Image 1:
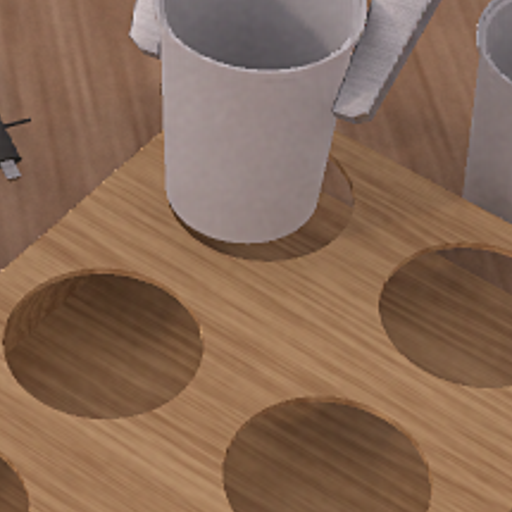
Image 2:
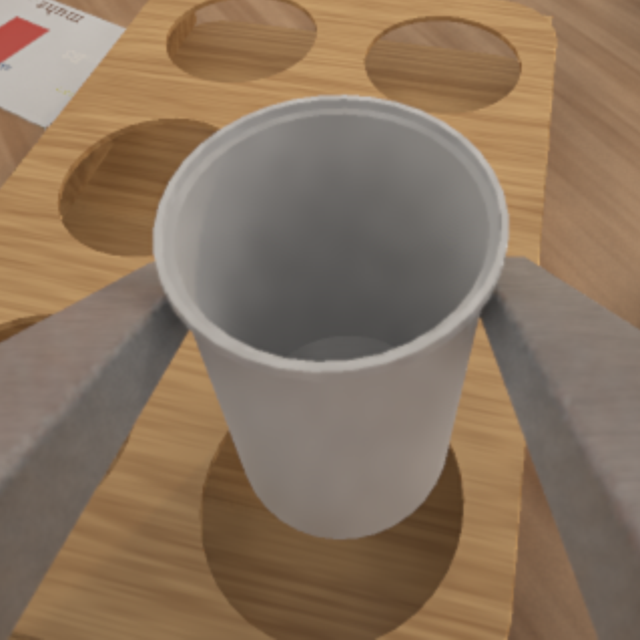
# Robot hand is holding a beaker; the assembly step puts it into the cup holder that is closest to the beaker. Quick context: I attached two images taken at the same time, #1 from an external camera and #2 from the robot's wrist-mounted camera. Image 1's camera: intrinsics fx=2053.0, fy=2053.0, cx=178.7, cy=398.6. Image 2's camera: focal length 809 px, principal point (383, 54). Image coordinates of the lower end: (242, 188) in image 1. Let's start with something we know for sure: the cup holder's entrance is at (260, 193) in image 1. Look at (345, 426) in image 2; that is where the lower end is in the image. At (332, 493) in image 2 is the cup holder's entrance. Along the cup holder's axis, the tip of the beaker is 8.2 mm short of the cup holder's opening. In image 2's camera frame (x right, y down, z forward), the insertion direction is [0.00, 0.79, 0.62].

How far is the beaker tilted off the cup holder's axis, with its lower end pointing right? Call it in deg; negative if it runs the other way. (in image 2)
0.0
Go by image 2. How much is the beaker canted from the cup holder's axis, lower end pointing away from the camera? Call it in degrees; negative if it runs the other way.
0.0
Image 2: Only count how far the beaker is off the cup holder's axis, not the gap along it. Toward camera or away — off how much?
8 mm away from the camera.
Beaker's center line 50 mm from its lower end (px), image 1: (257, 36)
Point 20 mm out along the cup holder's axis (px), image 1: (267, 136)
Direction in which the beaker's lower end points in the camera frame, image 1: [-0.05, 0.64, 0.77]
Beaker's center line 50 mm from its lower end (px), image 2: (335, 256)
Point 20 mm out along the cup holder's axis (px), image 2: (328, 439)
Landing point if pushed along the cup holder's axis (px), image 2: (346, 447)
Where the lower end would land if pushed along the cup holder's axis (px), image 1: (240, 210)
